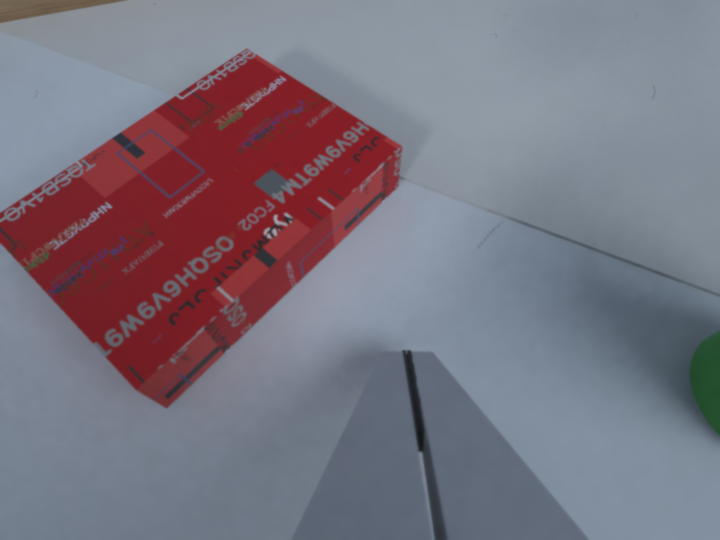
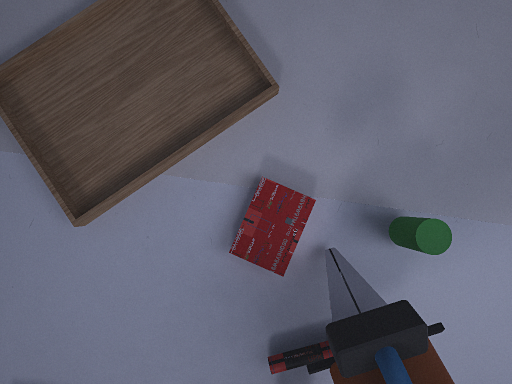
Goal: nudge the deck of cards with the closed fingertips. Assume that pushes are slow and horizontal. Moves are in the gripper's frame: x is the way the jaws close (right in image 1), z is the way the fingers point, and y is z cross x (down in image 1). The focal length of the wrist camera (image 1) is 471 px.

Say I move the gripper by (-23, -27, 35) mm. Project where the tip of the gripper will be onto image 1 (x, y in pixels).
(313, 198)

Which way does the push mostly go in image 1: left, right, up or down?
up

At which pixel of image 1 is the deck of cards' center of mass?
(212, 203)

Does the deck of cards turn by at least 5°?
Yes

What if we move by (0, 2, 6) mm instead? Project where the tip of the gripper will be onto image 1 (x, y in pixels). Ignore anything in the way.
(403, 350)

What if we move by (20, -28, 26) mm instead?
(479, 204)

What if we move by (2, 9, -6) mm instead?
(418, 407)
